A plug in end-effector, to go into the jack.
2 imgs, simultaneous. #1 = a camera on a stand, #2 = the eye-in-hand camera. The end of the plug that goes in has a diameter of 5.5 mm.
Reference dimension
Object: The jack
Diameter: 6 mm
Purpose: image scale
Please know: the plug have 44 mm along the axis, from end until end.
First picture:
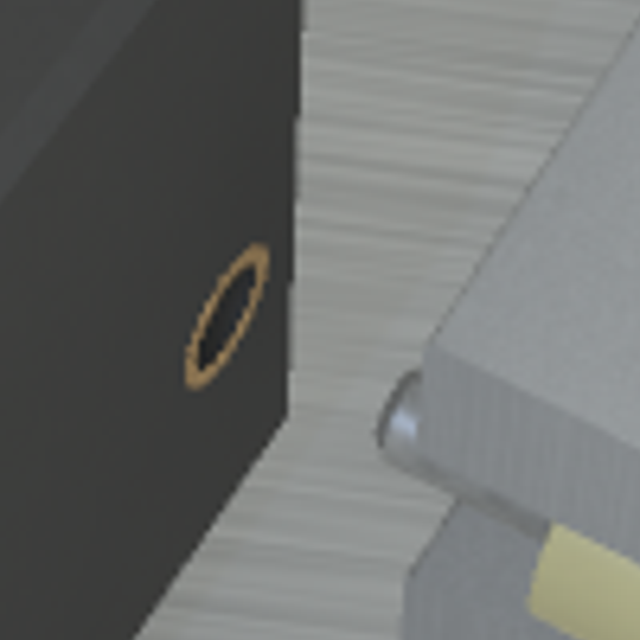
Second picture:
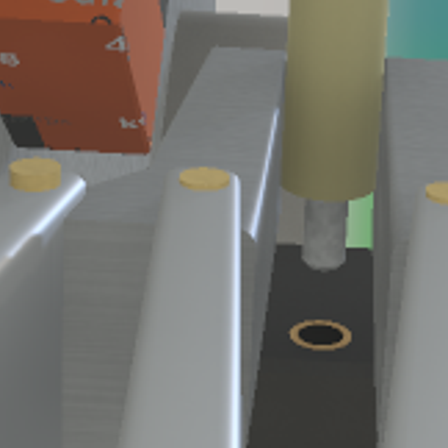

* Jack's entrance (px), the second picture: x=320, y=335
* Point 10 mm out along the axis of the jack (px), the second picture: x=324, y=263
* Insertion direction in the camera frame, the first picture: [-0.87, -0.40, 0.29]
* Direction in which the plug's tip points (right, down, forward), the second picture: [-0.06, 0.96, 0.26]
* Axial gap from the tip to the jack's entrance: 9.9 mm
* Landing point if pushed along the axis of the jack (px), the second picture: x=318, y=334
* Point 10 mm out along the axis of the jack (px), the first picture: x=397, y=404
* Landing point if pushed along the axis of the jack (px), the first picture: x=226, y=318
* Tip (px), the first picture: x=394, y=405
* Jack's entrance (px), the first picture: x=226, y=316
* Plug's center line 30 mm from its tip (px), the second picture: x=336, y=37
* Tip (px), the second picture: x=323, y=264
